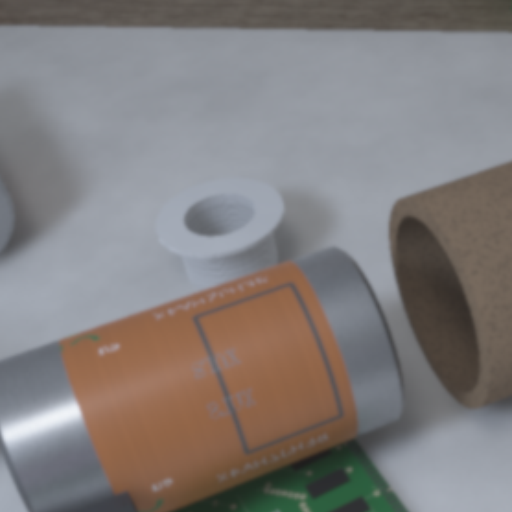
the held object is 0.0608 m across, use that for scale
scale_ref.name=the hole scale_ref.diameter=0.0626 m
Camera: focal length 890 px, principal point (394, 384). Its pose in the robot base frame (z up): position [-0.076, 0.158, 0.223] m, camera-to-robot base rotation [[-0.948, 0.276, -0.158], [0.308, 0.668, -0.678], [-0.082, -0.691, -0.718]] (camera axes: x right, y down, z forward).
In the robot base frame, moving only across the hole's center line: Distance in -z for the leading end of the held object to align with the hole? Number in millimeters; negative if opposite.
-0.5

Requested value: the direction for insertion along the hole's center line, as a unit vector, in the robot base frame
[-0.99, -0.12, 0.00]

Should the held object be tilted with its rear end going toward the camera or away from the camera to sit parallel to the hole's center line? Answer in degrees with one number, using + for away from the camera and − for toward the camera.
0

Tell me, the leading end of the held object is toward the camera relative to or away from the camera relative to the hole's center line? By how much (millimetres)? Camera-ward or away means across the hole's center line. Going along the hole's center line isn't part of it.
away, 0.3 mm

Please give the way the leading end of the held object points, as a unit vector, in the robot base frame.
[-0.99, -0.12, 0.00]

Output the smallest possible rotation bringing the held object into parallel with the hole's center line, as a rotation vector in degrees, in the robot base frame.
[0, 0, 0]

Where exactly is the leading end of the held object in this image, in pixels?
(367, 332)

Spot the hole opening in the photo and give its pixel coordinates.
(435, 305)

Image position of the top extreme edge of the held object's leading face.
(337, 251)

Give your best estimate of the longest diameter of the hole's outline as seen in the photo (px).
187 px

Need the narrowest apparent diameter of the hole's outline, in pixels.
58 px

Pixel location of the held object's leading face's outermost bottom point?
(397, 412)

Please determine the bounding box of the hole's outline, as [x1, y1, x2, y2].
[396, 216, 479, 392]

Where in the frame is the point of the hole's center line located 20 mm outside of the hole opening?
(381, 325)

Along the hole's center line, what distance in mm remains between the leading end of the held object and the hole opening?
25.1 mm

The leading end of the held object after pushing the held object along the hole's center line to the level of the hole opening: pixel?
(435, 307)
